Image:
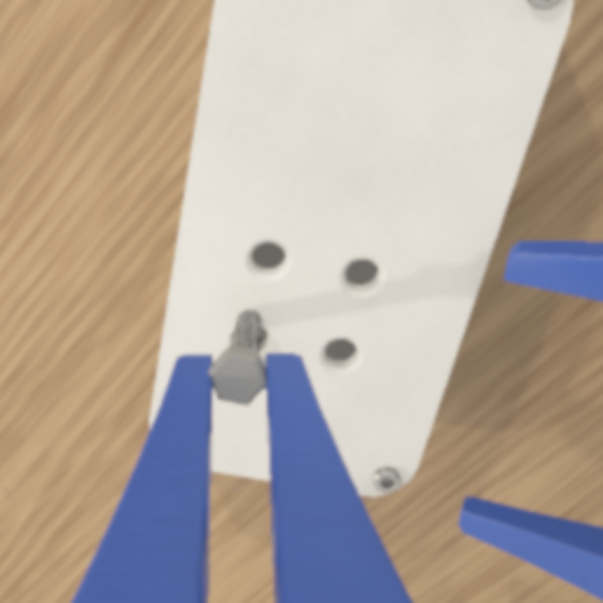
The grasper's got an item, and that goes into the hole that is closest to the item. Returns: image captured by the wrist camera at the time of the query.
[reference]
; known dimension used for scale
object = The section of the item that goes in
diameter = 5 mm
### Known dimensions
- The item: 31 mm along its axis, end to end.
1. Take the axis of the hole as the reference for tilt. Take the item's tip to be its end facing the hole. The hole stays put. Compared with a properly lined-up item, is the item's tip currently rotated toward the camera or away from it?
The tip is rotated 11° away from the camera.
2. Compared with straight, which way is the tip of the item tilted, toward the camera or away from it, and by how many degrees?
Away from the camera, 11°
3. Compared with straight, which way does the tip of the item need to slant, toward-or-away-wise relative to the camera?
Toward the camera
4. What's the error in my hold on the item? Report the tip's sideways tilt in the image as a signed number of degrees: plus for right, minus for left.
3°
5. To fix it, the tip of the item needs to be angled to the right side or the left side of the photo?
It needs to be angled to the left side.
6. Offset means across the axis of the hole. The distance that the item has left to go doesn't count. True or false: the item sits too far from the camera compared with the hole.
False
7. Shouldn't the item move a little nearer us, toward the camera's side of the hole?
No
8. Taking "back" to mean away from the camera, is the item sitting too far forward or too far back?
too far forward
